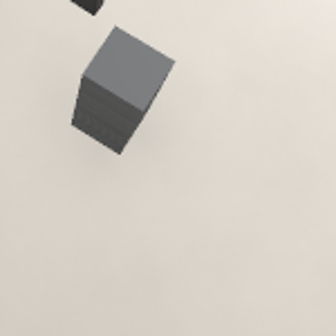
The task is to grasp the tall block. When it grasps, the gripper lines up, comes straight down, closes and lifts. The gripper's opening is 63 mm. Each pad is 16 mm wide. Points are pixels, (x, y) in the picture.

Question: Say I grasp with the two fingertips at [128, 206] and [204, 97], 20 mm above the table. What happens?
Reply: The fingers miss it, and close on air.
